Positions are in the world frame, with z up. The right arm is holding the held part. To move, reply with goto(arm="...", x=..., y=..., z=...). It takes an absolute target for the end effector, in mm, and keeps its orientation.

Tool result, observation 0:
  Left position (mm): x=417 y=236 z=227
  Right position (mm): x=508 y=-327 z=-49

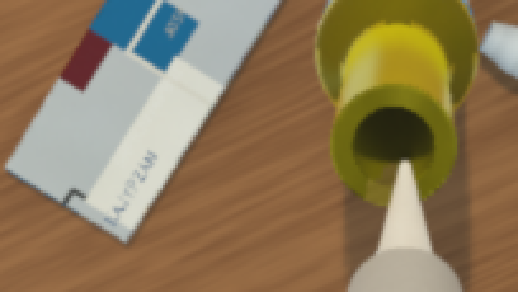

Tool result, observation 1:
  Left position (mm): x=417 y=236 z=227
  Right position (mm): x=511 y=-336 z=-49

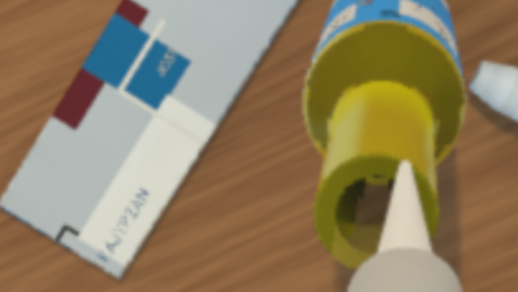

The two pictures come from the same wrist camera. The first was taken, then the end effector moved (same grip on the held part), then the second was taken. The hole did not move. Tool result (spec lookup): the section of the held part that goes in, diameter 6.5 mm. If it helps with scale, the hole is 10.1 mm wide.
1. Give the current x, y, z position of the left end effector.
x=417 y=236 z=227

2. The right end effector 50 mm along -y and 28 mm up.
goto(arm="right", x=511, y=-386, z=-21)
